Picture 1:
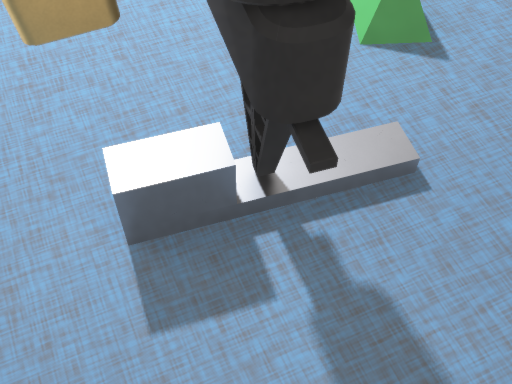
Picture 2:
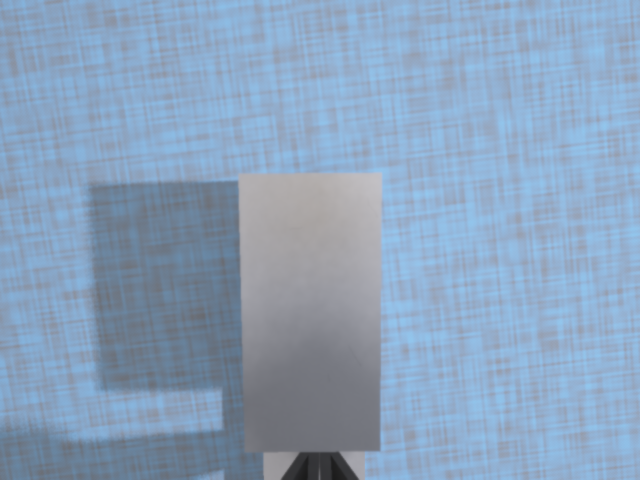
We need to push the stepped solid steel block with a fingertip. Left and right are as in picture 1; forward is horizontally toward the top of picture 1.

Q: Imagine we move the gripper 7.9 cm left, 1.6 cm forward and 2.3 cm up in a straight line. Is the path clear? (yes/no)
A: no
